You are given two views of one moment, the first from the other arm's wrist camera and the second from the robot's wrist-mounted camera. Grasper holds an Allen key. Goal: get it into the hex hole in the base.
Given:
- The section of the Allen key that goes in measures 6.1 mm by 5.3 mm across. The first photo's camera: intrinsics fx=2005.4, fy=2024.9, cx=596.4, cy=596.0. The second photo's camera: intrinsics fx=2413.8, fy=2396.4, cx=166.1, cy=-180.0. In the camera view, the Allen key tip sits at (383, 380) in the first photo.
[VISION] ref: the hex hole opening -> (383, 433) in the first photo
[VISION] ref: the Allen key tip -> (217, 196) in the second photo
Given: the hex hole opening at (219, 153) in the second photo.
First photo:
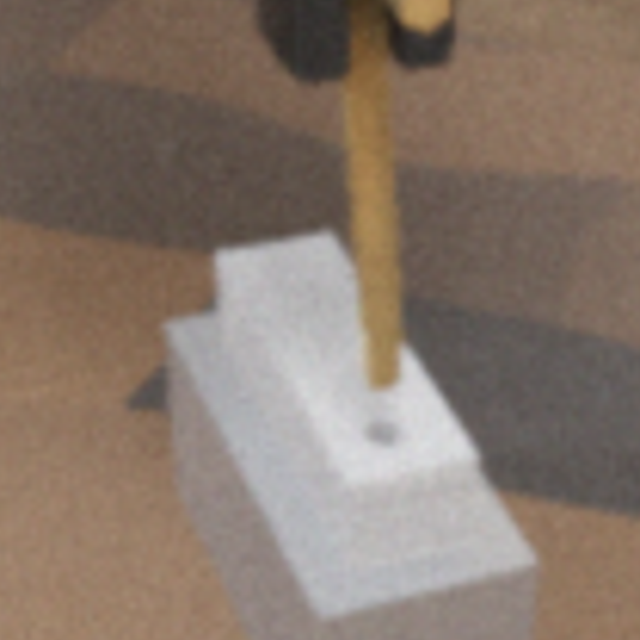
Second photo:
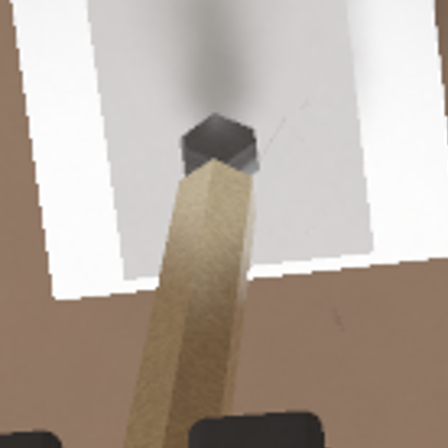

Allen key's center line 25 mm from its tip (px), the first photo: (374, 233)
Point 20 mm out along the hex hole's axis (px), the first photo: (384, 318)
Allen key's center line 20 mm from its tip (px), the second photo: (198, 313)
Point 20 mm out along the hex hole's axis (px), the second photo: (220, 249)
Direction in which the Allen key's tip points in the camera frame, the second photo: [0.08, -0.23, 0.97]
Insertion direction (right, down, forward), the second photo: [0.02, -0.19, 0.98]
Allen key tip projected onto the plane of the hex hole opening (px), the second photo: (217, 154)
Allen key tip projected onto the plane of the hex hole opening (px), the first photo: (382, 434)
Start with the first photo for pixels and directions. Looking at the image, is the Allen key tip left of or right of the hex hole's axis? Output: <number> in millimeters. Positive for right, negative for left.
-0.1
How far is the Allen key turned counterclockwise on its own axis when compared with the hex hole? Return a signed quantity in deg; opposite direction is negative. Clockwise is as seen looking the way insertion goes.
-2
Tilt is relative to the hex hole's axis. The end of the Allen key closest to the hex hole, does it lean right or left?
It leans right.
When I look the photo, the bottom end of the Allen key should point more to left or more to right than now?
left
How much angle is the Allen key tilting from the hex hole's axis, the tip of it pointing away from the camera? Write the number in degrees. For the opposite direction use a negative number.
3
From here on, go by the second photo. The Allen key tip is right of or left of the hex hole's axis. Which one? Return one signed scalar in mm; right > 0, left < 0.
-0.1
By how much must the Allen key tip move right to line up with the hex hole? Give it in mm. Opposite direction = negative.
0.1
